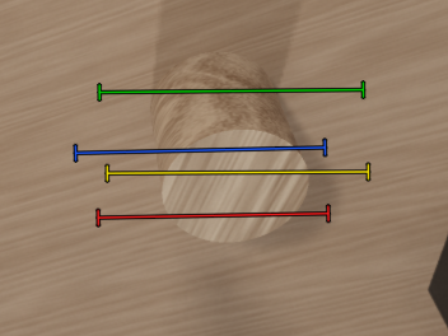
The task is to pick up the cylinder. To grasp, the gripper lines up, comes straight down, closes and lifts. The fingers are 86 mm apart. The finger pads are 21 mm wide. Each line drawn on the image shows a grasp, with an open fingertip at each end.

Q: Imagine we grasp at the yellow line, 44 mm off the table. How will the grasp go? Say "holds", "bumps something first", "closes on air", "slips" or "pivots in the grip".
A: holds
